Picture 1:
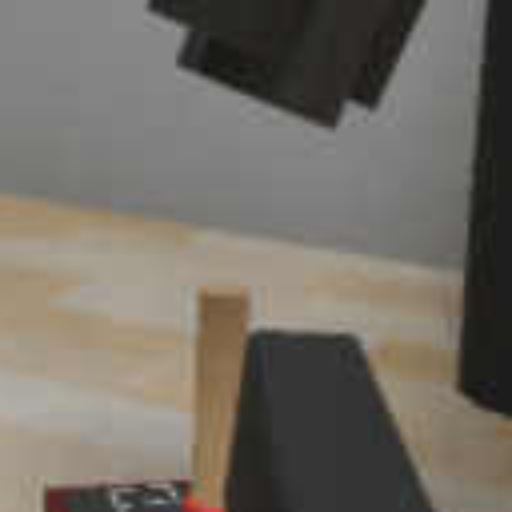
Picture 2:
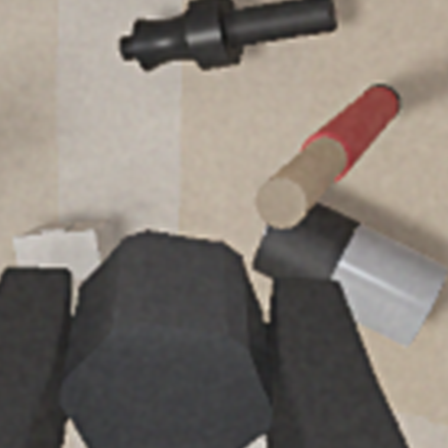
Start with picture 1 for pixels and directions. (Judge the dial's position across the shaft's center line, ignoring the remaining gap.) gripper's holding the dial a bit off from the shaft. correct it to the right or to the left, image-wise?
to the left
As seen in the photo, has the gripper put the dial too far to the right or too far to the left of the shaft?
It has put it too far to the right.
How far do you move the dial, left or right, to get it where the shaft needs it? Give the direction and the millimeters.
3.3 mm left
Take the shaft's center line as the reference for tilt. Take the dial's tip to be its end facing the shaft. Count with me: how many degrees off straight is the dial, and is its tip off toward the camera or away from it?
10 degrees, toward the camera.
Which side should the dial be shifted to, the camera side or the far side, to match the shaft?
The far side, 10.2 mm.
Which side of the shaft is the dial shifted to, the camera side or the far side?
The camera side, 10.2 mm.
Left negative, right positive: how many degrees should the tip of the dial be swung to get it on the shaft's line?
20°
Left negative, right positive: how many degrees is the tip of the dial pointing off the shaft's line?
-20°
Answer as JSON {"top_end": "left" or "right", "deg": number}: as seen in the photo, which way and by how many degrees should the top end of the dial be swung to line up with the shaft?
{"top_end": "left", "deg": 20}
